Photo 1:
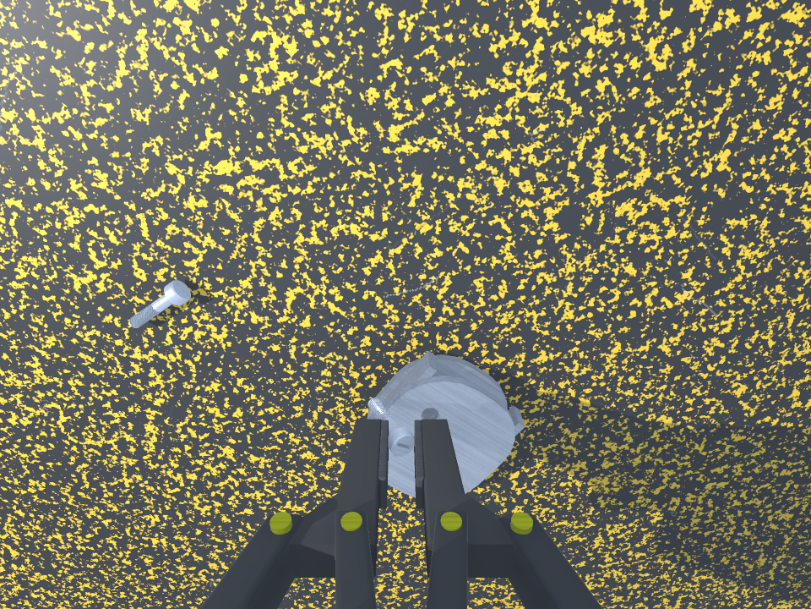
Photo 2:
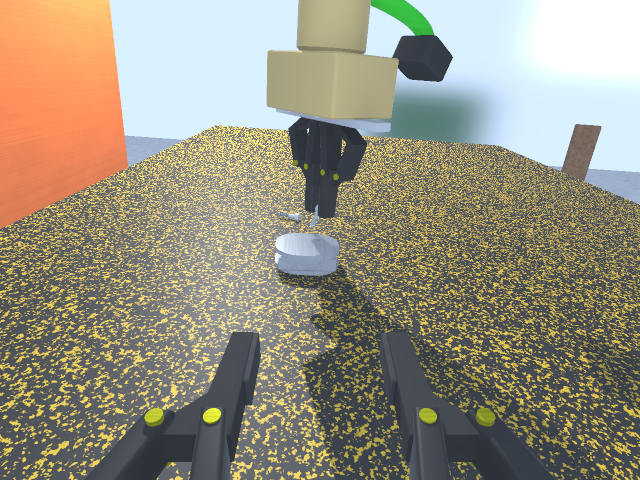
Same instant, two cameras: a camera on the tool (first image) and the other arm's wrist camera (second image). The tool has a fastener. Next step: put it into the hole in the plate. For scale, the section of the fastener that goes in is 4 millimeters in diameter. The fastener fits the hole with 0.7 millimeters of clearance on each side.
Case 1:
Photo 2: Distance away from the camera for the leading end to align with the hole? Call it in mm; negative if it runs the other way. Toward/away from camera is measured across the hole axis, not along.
-19.3
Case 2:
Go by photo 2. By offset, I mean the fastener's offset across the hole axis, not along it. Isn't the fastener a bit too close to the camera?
No
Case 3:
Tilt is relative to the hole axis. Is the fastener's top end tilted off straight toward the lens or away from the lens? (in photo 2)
Toward the lens, 21 degrees.
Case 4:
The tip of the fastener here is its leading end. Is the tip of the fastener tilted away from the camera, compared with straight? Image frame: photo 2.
Yes
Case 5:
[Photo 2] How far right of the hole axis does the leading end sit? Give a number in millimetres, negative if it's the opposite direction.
-5.2
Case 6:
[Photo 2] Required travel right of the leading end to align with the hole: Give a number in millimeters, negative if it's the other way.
5.2
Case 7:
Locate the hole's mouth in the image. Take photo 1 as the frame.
[430, 415]
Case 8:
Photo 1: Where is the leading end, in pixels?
[373, 402]
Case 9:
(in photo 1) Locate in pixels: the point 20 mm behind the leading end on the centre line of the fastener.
[401, 442]
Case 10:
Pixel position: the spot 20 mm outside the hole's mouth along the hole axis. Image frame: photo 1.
[433, 459]
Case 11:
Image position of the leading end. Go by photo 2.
[312, 225]
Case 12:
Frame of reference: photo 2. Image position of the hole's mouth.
[317, 239]
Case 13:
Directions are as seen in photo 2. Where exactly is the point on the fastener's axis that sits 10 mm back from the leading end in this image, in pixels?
[315, 217]
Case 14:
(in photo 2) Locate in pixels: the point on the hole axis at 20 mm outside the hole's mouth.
[319, 216]
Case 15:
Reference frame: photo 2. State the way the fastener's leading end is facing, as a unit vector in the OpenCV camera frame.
[-0.34, 0.68, 0.65]
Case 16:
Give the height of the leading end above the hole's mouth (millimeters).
4.2 mm
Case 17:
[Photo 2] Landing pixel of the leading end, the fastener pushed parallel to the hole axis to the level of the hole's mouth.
[311, 230]
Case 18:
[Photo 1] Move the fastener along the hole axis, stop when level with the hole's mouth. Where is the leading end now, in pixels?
[374, 394]
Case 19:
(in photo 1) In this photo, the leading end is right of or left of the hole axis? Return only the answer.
left
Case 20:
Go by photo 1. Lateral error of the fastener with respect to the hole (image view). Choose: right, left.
Left
